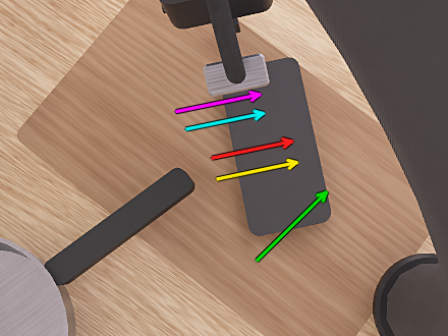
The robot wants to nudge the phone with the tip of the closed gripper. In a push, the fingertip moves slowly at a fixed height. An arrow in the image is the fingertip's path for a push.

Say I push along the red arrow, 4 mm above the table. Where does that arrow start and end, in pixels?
From [212, 157] to [291, 141]

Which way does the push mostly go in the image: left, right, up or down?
right

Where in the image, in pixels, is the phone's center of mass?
[274, 145]

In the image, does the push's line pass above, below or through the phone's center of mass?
Through it

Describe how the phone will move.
It slides along with almost no turn.
